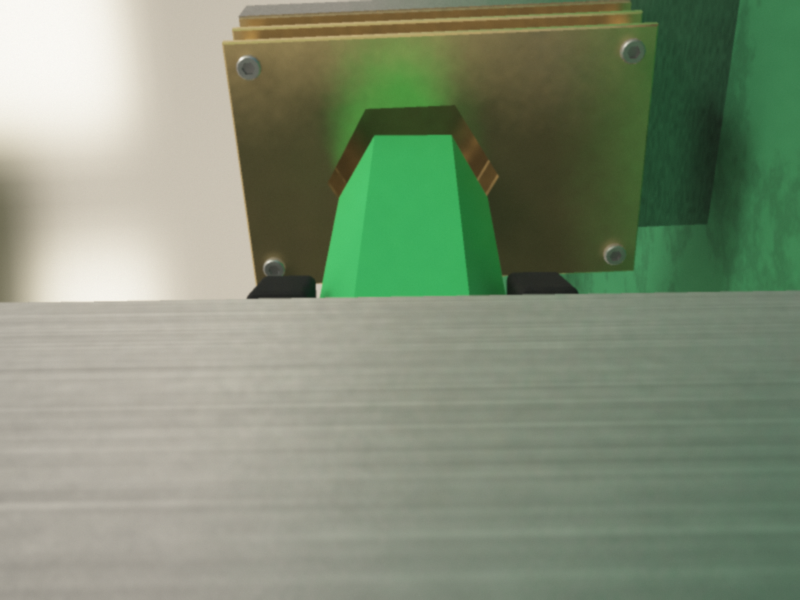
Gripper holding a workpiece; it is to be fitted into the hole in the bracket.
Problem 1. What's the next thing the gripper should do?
Shift the workpiece 3 mm nearer to the camera. Then guide it straight in.
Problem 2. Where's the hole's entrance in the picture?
(412, 180)
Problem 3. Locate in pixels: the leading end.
(413, 197)
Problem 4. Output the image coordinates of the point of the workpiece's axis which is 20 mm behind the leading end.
(413, 232)
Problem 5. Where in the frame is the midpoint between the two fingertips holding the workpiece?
(411, 307)
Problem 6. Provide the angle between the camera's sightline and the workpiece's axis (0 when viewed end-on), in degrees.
22
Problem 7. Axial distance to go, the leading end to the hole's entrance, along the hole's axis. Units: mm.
3 mm
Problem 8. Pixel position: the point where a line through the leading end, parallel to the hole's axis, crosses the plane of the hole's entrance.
(413, 193)
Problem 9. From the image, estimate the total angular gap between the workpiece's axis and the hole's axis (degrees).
1
